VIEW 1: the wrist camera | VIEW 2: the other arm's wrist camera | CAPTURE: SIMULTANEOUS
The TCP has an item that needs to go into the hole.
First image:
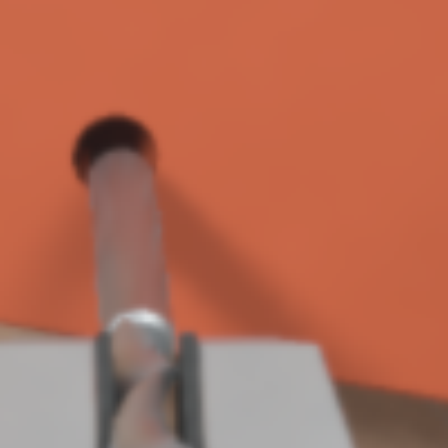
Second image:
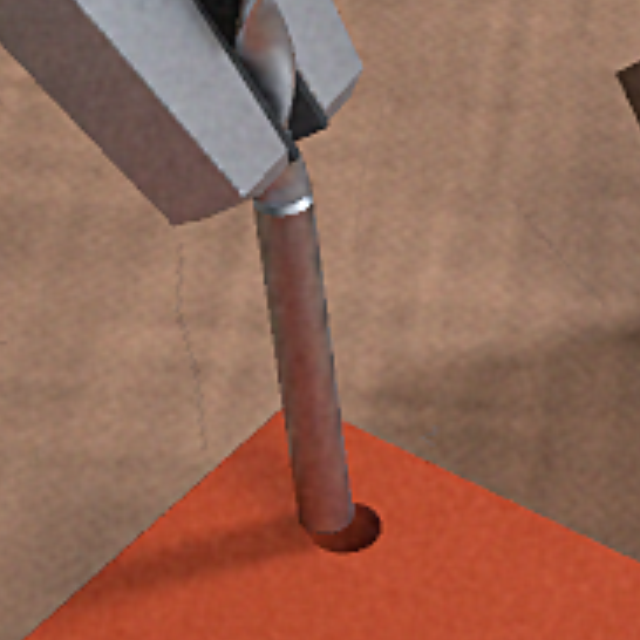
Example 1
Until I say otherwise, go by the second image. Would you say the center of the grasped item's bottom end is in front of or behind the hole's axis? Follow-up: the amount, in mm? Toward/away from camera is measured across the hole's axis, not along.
Behind, 0.3 mm
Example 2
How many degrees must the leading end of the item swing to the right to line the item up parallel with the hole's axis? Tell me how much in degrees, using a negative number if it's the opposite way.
-3
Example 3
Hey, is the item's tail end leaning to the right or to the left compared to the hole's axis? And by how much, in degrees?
Left, 3°
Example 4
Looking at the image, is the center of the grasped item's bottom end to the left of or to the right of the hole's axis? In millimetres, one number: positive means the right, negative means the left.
-1.0
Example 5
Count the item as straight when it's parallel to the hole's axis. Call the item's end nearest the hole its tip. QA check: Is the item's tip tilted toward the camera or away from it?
The tip is tilted 7° toward the camera.
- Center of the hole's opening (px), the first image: (115, 156)
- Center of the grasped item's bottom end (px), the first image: (120, 178)
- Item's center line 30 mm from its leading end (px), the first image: (147, 423)
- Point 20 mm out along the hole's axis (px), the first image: (171, 256)
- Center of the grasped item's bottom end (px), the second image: (326, 521)
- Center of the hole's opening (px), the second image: (344, 527)
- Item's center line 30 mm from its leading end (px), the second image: (264, 65)
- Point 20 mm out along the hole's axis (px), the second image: (329, 263)
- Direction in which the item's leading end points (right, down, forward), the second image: [0.03, 0.78, 0.63]
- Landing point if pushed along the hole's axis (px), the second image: (327, 525)
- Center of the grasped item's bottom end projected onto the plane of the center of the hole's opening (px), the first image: (119, 177)
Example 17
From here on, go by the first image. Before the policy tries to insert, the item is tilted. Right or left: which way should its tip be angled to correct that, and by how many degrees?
Left, 5 degrees
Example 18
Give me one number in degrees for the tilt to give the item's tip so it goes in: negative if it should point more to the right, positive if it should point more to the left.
+5°
